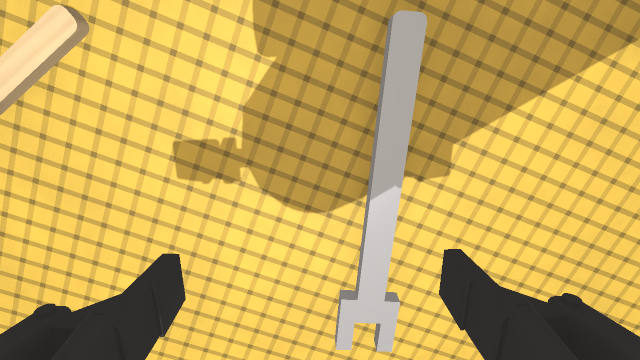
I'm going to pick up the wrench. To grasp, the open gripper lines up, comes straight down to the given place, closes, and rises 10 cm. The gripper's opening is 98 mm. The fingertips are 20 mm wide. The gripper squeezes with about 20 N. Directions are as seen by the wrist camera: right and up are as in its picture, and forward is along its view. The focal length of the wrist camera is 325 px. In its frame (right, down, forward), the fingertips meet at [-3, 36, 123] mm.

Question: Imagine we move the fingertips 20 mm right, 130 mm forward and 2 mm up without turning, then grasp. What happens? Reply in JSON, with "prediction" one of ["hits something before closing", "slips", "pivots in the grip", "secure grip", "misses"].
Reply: {"prediction": "secure grip"}

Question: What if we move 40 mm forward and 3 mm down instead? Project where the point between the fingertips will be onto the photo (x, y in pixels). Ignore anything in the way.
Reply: [314, 257]

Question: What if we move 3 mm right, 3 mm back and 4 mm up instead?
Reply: [320, 265]

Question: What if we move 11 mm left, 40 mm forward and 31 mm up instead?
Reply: [293, 189]

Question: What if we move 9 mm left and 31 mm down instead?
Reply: [289, 356]

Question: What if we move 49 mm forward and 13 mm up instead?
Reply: [315, 222]

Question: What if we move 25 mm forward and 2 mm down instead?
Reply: [314, 263]

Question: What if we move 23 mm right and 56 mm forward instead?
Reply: [356, 244]

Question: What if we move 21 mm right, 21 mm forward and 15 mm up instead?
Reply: [360, 227]
